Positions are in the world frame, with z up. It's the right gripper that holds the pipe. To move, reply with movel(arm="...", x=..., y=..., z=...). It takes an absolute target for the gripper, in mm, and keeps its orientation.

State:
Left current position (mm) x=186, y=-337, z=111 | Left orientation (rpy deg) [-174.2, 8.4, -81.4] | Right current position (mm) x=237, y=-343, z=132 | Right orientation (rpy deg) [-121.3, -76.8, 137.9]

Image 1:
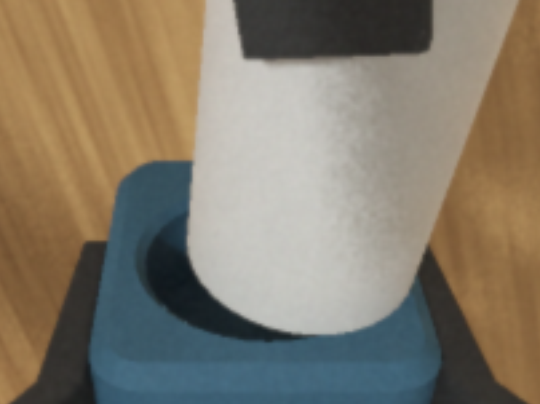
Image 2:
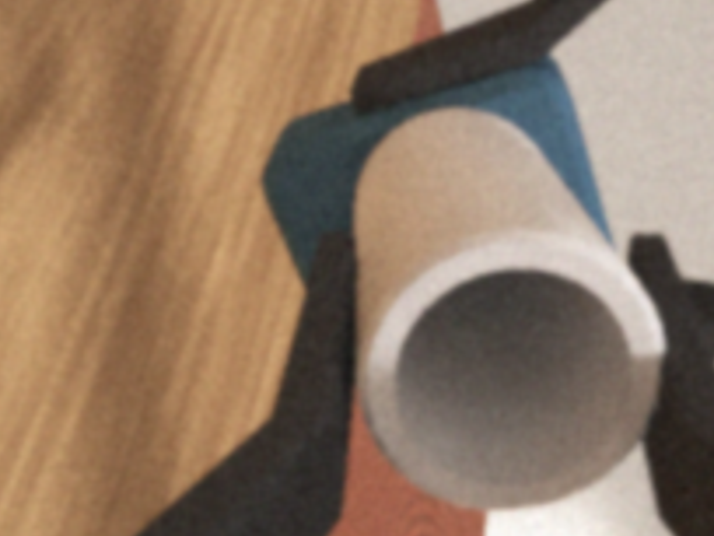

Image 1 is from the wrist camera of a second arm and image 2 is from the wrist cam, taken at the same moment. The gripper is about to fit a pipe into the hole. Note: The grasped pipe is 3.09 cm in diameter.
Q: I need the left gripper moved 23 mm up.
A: movel(arm="left", x=186, y=-337, z=134)
